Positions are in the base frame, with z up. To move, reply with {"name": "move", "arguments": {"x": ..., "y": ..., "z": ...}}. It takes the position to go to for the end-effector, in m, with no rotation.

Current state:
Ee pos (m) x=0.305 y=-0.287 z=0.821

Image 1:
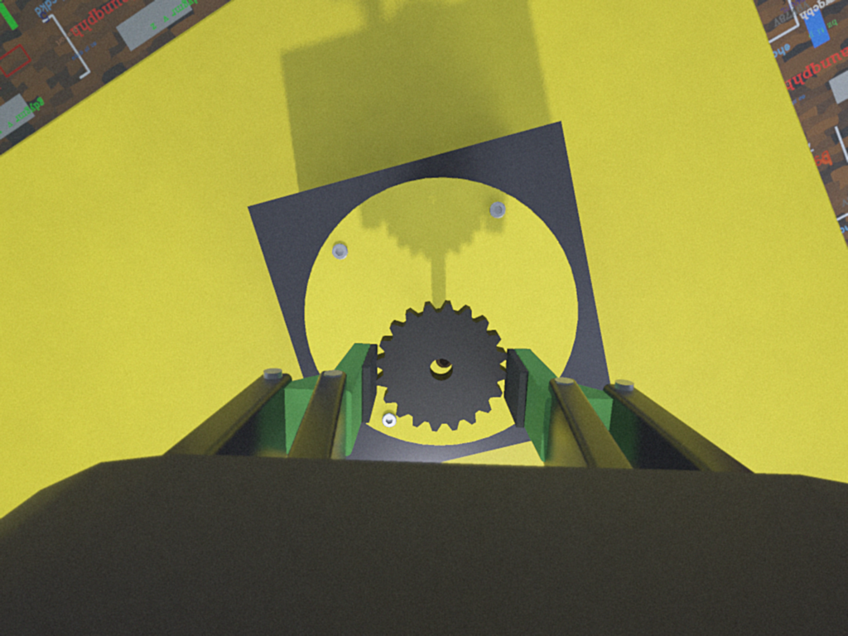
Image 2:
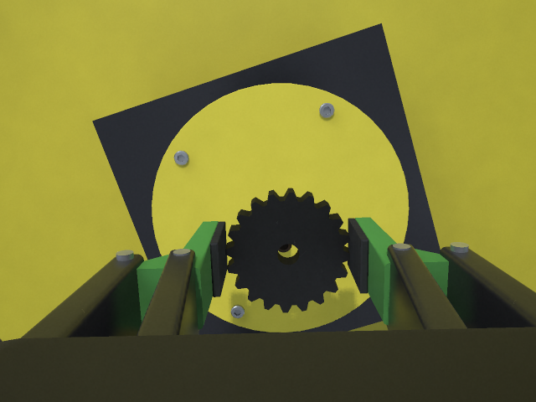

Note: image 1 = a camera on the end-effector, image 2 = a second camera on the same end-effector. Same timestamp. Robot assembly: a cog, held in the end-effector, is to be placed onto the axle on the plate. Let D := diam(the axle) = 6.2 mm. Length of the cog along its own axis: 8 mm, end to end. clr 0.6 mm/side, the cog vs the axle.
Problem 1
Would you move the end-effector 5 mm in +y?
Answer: {"name": "move", "arguments": {"x": 0.305, "y": -0.282, "z": 0.821}}
